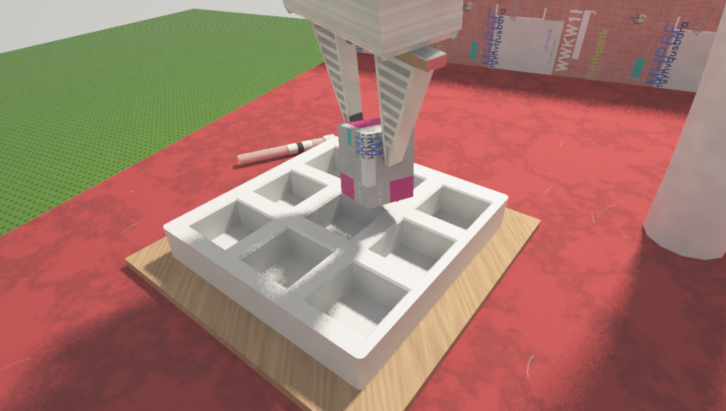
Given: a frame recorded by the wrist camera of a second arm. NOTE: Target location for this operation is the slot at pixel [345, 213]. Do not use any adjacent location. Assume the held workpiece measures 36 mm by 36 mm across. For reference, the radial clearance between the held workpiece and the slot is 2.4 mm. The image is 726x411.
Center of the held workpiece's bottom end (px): (376,194)
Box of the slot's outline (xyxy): [304, 191, 385, 238]
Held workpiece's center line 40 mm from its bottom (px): (375,137)
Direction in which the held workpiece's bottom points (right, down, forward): [0.03, 0.92, 0.39]
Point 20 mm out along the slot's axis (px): (344,189)
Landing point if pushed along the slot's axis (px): (376,213)
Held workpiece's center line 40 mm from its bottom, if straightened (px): (377,141)
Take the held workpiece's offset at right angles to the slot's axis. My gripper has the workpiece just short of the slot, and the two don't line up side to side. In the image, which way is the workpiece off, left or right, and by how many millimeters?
Right, 21.9 mm
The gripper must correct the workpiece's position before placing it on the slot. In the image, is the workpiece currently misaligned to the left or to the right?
To the right
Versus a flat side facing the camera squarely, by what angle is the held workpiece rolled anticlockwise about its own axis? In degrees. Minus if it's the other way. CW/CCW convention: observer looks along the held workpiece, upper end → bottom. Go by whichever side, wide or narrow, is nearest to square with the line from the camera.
31.9
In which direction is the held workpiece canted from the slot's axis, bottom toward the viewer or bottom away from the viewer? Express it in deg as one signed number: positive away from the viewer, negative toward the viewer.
-11.2
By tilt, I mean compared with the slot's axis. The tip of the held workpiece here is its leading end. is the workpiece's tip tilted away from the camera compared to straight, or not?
no
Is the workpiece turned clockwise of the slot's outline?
Yes.
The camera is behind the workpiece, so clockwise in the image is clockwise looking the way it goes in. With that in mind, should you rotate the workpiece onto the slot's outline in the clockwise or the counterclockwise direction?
Rotate it in the counterclockwise direction.
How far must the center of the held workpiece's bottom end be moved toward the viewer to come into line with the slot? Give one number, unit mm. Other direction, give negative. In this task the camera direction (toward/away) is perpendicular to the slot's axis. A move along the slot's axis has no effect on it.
-0.2
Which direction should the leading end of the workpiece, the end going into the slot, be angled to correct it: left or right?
left
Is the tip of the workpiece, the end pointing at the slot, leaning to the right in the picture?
Yes
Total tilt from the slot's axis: 11.3 degrees
